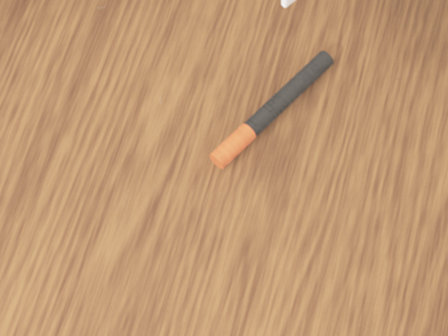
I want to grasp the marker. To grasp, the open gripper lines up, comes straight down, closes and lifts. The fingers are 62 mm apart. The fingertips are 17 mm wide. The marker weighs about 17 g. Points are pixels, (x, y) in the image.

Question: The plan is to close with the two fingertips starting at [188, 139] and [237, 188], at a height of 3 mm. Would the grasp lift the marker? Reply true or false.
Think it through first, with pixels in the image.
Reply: Way in: clear.
The fingers overlap it by 13 mm from their tips.
Width at the pads: 15 mm
Once gripped, the pads press on it head-on.
Weight: about 17 g
Center of mass: [272, 108], 68 mm horizontally from the middle of where it's gripped
The pads can hold that.
Answer: true
